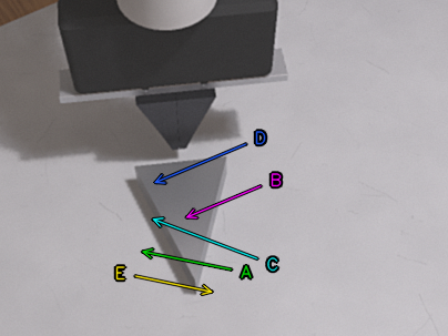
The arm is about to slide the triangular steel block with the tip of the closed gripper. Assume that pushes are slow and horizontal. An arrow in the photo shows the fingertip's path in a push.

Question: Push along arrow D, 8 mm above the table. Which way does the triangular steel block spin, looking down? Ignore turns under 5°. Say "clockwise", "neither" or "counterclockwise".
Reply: counterclockwise
